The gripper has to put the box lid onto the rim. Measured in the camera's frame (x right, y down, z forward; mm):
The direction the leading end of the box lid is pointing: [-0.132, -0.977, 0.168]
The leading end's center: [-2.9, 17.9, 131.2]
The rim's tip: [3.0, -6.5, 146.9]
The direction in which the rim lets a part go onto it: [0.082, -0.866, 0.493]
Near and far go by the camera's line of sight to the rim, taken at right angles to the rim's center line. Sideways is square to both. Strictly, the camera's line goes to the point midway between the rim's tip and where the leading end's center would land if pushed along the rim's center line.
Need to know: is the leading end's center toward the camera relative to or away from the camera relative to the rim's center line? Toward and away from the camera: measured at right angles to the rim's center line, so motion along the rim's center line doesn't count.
toward
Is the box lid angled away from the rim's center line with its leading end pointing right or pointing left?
left
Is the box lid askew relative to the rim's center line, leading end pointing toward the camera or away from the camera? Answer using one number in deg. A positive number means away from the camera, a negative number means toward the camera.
-20
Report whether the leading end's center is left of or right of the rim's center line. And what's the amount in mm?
left, 3.6 mm
